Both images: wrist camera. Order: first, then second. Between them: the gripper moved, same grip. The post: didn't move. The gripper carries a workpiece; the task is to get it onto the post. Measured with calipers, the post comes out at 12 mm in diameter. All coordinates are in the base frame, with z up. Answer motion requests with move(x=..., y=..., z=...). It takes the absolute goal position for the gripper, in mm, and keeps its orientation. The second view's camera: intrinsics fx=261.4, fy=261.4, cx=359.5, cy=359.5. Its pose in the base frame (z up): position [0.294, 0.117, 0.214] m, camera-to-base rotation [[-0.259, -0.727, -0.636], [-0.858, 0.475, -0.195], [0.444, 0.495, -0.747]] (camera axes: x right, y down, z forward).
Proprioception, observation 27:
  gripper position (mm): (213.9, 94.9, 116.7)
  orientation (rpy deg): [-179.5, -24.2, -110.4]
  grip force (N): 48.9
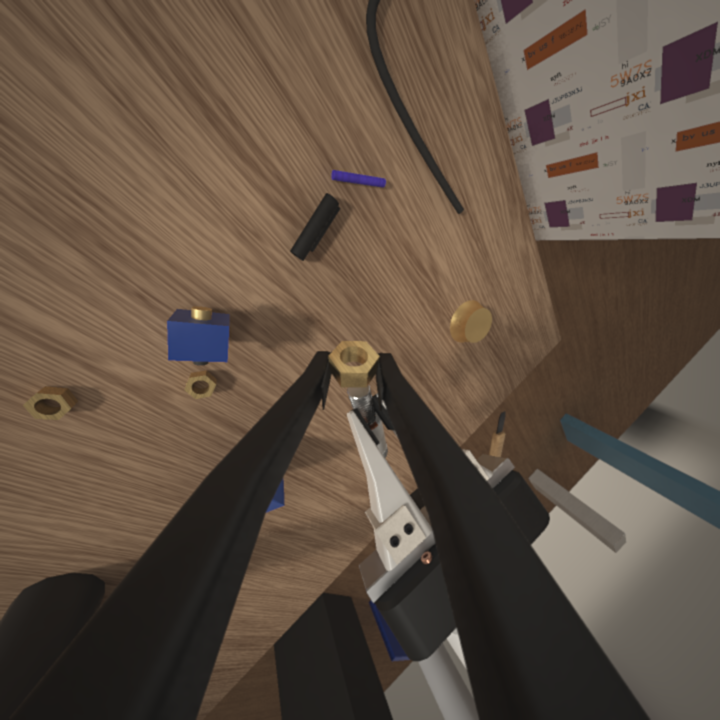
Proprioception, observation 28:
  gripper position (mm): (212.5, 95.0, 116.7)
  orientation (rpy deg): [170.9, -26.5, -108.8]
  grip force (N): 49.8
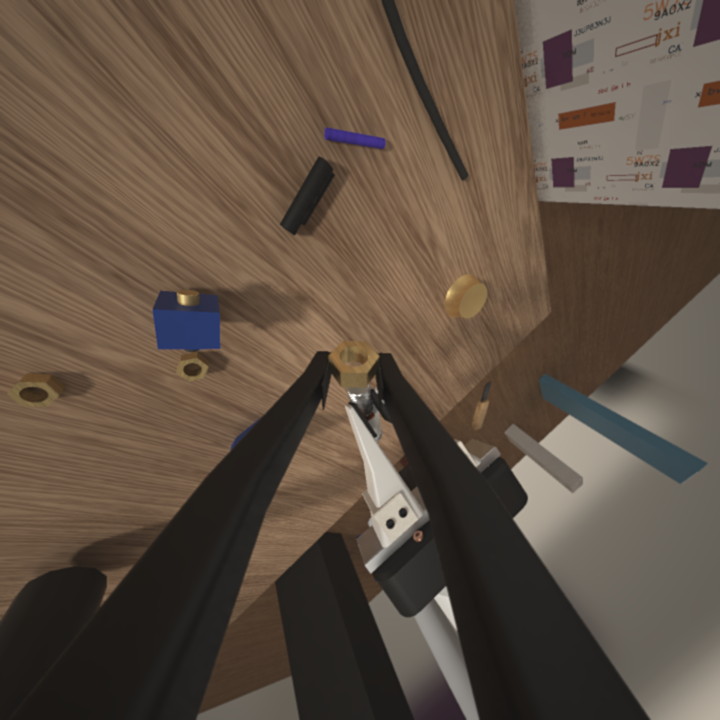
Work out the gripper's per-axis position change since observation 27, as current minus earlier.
(-1.4, 0.1, 0.0)

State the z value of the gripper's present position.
116.7
